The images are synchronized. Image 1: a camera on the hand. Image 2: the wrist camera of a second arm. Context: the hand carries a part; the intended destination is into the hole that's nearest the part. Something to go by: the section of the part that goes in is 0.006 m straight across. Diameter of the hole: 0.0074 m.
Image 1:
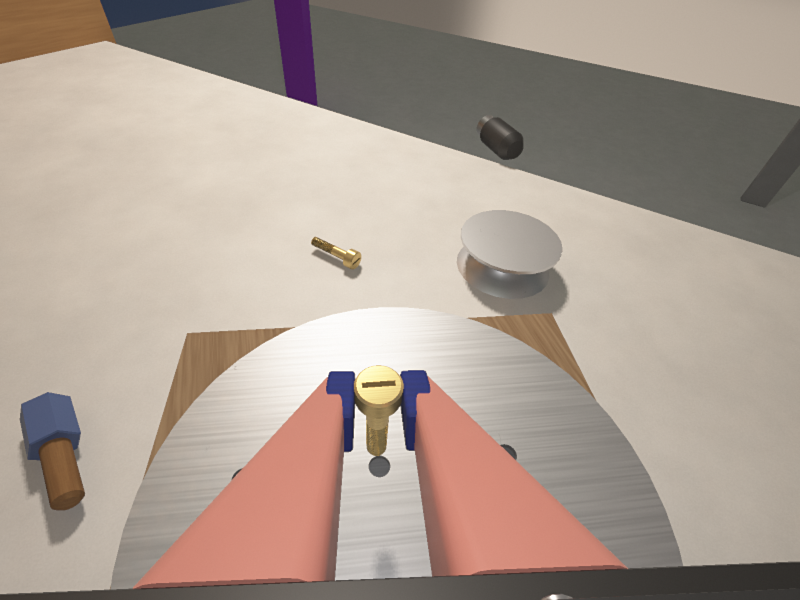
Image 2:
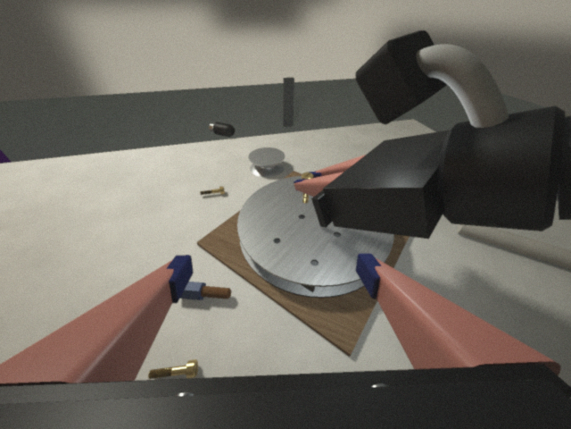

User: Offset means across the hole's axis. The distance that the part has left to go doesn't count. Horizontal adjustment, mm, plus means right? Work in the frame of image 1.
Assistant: 1.2 mm
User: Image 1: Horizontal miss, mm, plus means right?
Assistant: -1.2 mm
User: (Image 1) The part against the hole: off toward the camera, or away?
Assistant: toward the camera
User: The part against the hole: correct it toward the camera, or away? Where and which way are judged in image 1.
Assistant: away
